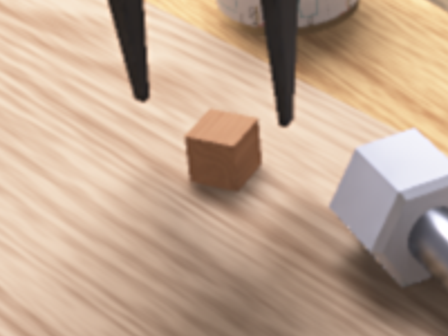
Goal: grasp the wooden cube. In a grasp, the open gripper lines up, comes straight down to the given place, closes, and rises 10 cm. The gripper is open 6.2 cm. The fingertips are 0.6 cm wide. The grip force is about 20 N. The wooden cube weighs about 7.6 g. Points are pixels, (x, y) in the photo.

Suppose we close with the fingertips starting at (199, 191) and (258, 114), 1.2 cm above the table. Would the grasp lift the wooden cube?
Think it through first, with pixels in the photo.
Way in: clear.
The fingers overlap it by 1.1 cm from their tips.
Width at the pads: 2.3 cm
Once gripped, the pads press on it head-on.
Weight: about 7.6 g
Center of mass: (224, 149), 0.4 cm horizontally from the middle of where it's gripped
The pads can hold that.
Answer: Yes.
